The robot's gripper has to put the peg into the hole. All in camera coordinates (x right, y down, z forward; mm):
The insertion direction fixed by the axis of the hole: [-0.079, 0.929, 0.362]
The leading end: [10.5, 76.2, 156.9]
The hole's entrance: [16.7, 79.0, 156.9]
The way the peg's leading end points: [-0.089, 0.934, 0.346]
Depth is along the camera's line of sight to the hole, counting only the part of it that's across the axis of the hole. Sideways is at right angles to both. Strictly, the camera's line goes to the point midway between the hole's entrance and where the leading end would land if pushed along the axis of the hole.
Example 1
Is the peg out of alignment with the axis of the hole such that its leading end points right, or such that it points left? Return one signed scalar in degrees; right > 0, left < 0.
0

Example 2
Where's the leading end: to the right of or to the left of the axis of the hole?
Left

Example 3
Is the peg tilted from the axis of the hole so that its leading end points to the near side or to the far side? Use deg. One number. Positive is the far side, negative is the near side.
-1
